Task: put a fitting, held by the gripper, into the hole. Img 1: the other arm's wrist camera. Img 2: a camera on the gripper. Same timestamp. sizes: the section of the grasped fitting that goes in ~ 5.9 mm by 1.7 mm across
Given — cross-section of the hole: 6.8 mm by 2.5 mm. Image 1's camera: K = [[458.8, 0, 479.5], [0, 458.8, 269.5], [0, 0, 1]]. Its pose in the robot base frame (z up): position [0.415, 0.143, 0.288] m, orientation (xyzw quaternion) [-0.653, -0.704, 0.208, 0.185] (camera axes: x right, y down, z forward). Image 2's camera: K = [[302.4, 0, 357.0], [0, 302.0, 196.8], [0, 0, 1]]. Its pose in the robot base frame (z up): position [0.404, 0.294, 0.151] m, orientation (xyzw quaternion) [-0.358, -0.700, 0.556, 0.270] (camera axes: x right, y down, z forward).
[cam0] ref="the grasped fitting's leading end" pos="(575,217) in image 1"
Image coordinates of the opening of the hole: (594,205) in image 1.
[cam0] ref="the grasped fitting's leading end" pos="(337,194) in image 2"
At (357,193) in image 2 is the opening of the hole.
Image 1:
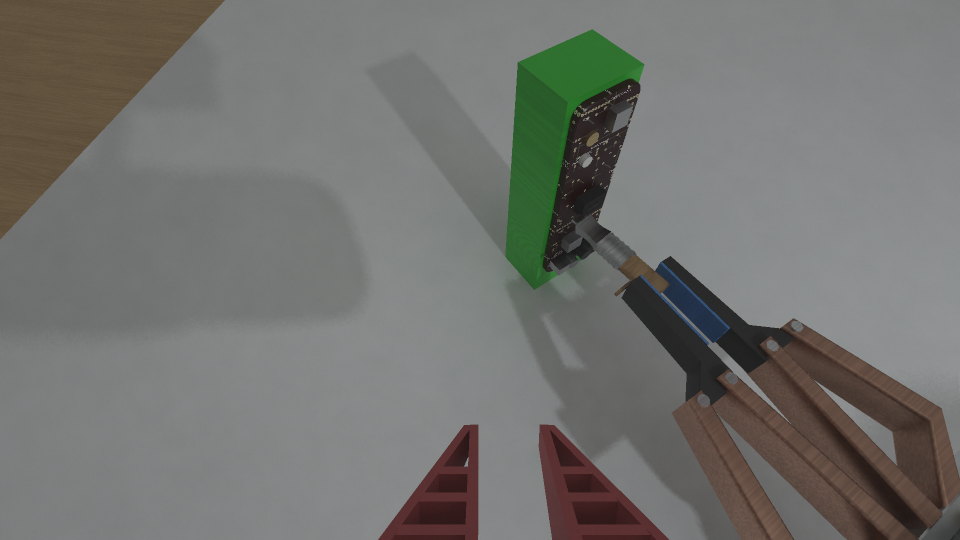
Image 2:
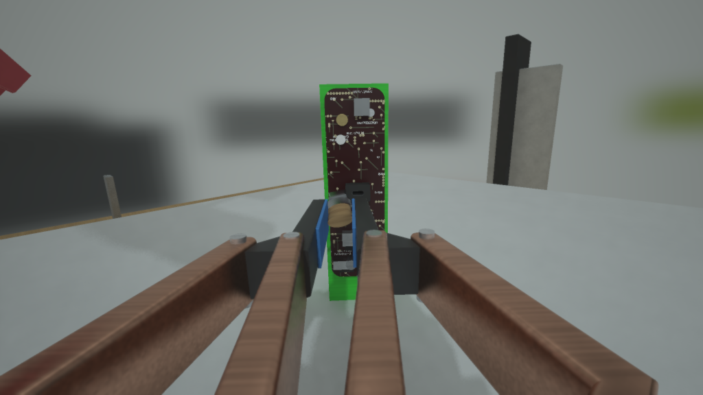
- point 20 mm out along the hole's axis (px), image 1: (622,231)
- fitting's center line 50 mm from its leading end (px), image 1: (653,285)
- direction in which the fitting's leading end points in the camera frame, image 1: [-0.60, -0.66, 0.45]
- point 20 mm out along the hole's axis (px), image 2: (359,201)
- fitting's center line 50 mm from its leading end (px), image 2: (340,218)
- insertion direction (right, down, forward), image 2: [-0.05, -0.23, 0.97]
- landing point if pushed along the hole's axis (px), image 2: (337,194)
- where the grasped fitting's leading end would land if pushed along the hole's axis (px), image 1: (575,216)

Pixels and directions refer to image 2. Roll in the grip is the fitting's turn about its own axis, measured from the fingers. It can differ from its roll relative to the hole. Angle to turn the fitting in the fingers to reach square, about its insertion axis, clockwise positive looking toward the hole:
+10.2°

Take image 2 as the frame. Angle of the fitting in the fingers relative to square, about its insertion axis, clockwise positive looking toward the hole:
-10.2°

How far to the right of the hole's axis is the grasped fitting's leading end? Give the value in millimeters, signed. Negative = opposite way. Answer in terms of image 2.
-12.2

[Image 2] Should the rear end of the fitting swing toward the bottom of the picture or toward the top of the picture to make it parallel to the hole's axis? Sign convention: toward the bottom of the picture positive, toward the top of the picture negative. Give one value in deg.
+1.1

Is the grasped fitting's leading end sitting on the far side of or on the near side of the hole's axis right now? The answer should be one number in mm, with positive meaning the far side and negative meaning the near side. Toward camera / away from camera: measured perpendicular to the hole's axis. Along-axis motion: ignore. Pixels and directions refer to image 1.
-6.6
